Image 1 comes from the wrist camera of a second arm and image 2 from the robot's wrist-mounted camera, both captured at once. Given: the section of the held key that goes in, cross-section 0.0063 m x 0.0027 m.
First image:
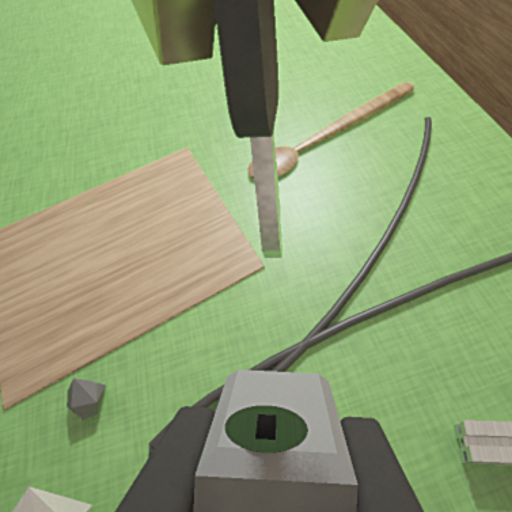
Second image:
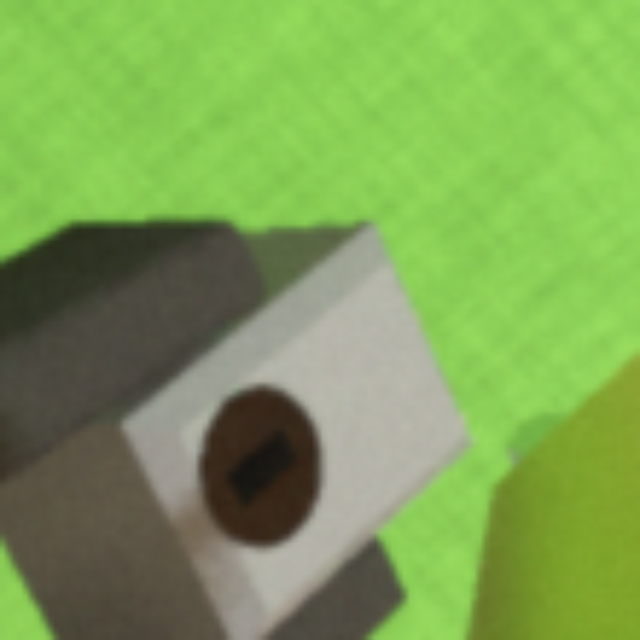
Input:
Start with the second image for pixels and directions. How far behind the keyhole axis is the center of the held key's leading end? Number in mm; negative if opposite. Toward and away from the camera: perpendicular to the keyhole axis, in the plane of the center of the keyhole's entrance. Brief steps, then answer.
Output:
The second image: leading end at [539, 435], keyhole at [262, 466]
The first image: leading end at [273, 254], keyhole at [266, 426]
Let g be the gap along the axis, d the offset away from the second image's camera, and s the offset downward in the second image
s ≈ -2.4 mm
In the second image it looks 19.2 mm out along the axis: 0.66 g + 0.75 d + 0.01 s = 19.2
In the first image it looks 23.9 mm out along the axis: 0.87 g + 0.41 d - 0.27 s = 23.9
Solving: g = 25.0 mm, d = 3.6 mm
Answer: 3.6
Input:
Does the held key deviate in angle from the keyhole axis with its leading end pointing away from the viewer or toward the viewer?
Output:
away
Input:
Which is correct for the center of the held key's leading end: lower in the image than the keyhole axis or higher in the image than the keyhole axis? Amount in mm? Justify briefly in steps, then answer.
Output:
Leading end at [539, 435], keyhole at [262, 466]
Gap along the axis ≈ 25.1 mm
Pushed straight in, it lands at [296, 435]
Its miss has a component of 31.8 px toward the top of the picture
Scale that way ≈ 13.31 px/mm
Offset = 31.8 / 13.31 = 2.4 mm
Answer: 2.4 mm higher
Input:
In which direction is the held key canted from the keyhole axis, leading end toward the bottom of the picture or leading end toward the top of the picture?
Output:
up
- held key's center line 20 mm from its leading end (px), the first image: [262, 132]
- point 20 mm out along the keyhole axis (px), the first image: [272, 292]
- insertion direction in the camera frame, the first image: [-0.04, 1.00, 0.01]
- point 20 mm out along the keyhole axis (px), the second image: [452, 468]
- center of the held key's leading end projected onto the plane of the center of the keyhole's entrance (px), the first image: [266, 411]
